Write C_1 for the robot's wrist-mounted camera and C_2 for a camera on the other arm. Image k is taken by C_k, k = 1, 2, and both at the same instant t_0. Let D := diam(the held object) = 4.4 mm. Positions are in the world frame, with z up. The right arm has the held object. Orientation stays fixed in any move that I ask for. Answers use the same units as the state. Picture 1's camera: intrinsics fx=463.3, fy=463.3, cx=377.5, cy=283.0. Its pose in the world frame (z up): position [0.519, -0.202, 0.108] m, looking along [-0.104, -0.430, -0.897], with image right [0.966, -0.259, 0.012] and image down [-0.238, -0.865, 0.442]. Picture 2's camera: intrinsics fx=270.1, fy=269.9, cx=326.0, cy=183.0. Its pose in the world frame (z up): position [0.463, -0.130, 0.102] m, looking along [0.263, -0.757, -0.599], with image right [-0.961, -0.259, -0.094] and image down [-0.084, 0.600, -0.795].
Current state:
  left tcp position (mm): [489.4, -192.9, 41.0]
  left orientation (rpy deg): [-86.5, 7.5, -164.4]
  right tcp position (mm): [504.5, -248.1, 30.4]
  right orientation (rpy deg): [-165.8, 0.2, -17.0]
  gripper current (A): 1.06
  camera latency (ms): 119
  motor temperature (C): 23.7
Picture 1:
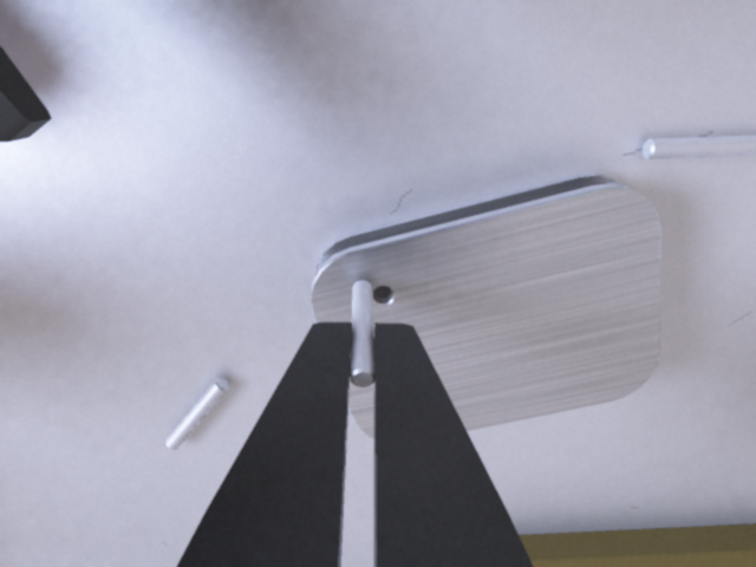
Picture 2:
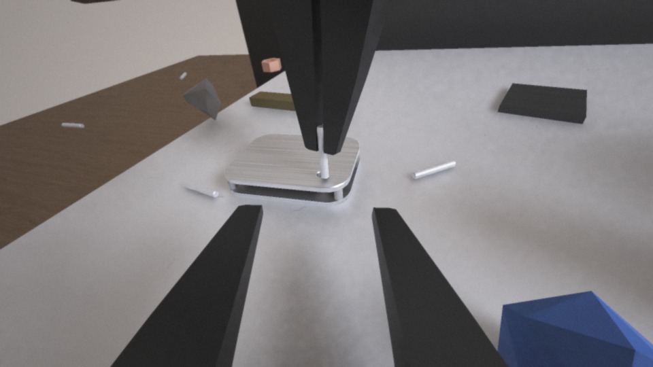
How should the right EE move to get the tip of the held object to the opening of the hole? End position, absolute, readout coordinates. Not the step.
[508.2, -251.8, 29.6]
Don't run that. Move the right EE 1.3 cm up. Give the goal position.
[504.5, -248.1, 43.4]
